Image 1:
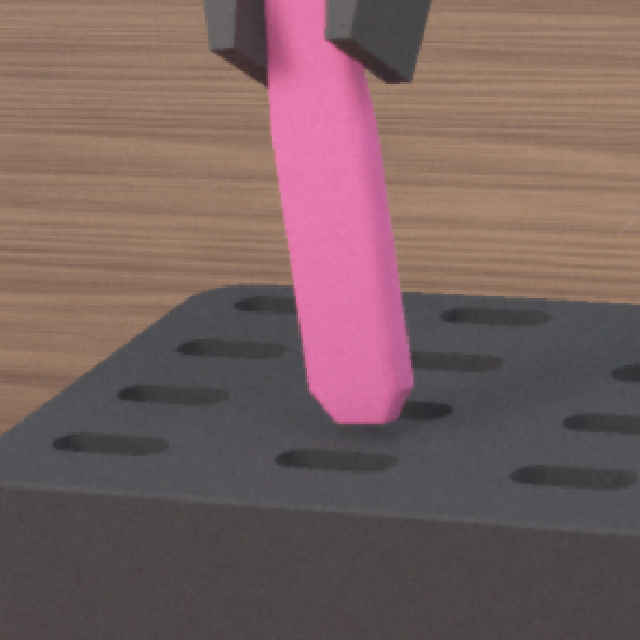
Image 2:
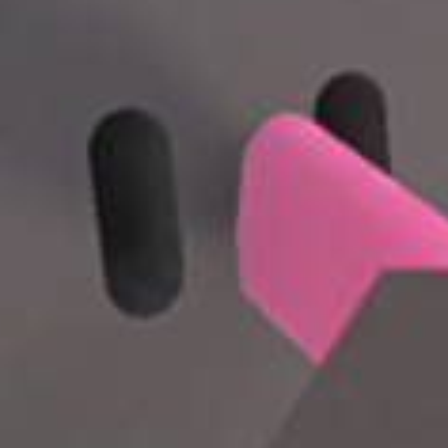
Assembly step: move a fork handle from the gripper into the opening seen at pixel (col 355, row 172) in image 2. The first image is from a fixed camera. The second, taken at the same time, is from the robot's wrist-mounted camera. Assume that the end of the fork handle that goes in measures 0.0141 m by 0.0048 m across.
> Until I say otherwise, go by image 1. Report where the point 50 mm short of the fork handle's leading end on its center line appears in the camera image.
(305, 3)

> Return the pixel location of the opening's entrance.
(336, 460)

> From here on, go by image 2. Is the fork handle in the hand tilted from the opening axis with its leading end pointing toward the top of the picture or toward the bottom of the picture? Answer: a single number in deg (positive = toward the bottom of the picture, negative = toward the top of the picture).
-8

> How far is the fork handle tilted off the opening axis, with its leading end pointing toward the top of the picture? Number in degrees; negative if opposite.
8

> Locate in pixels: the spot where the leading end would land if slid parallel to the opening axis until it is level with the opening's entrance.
(248, 189)

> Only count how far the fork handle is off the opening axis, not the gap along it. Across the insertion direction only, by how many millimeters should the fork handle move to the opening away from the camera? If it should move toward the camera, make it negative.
+7.8 mm

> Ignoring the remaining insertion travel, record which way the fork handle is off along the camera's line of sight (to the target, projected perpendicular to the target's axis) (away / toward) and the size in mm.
Toward, 7.8 mm

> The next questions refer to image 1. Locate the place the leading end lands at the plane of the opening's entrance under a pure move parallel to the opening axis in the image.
(367, 434)

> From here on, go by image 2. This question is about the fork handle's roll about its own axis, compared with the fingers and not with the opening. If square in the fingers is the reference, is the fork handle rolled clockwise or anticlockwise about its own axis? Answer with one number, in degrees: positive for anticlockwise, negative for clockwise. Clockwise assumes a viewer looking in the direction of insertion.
-10

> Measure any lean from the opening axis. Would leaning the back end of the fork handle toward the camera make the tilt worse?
Yes

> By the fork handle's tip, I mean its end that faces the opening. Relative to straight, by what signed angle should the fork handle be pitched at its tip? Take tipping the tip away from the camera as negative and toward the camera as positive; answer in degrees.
+2°

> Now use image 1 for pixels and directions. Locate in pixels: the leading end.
(366, 419)

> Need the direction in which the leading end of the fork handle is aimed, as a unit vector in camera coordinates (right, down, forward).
[0.14, 0.96, 0.23]

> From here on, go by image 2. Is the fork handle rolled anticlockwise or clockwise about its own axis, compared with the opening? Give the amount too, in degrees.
Clockwise, 10°

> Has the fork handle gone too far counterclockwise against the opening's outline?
No

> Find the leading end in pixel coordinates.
(259, 194)

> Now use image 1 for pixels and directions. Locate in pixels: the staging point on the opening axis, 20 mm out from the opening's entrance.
(321, 299)

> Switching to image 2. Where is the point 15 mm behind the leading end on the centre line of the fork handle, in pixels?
(338, 260)

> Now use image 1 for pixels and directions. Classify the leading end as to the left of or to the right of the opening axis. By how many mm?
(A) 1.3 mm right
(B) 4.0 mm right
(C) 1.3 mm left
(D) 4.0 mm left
B
